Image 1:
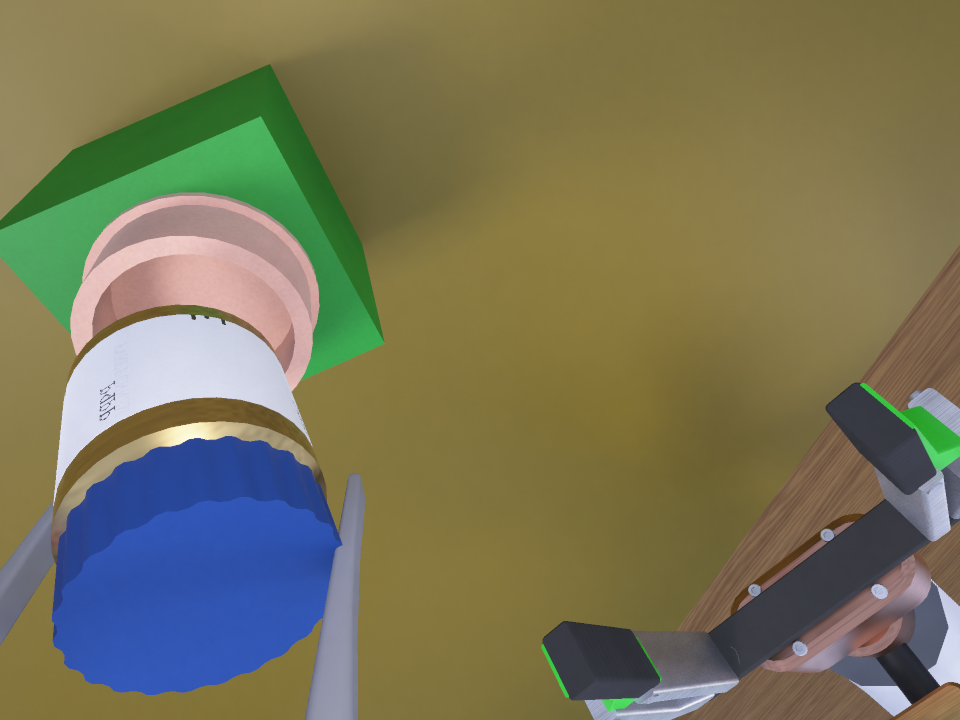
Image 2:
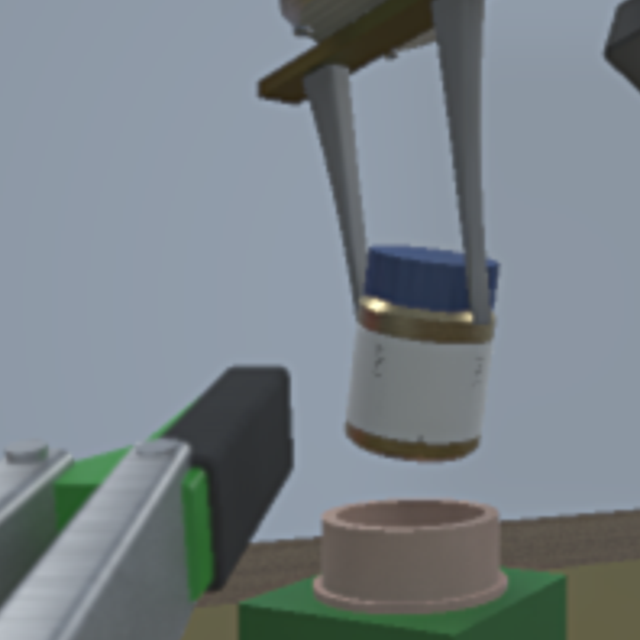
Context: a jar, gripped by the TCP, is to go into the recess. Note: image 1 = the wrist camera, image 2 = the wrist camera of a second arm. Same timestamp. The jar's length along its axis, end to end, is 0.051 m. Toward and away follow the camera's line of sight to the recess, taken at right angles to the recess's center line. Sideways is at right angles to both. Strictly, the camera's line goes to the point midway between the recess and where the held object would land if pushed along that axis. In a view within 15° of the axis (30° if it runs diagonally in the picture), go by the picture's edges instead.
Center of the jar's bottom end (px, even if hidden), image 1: (180, 386)
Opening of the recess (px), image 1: (198, 340)
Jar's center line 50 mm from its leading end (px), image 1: (212, 597)
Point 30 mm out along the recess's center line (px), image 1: (177, 429)
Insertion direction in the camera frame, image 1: [-0.24, -0.53, 0.82]
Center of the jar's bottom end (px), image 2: (411, 443)
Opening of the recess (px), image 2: (410, 513)
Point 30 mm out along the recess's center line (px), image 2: (410, 399)
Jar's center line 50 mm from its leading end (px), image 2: (434, 258)
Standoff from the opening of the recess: 18.2 mm
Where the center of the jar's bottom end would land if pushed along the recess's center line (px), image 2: (411, 512)
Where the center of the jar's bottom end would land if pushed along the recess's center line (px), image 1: (193, 337)

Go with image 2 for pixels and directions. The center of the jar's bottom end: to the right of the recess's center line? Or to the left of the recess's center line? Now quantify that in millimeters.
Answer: Right, 0.2 mm

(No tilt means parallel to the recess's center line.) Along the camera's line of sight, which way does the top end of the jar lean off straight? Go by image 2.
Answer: Toward the camera

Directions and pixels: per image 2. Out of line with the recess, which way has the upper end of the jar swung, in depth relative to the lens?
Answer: Toward the lens

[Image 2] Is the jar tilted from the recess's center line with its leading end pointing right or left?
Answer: Left

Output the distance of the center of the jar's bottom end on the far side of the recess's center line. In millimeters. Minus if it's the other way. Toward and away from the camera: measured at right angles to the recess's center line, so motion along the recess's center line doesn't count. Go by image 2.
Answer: 1.1

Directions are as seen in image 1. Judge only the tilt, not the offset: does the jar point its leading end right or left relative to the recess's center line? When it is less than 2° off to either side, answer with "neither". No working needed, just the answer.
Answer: Left
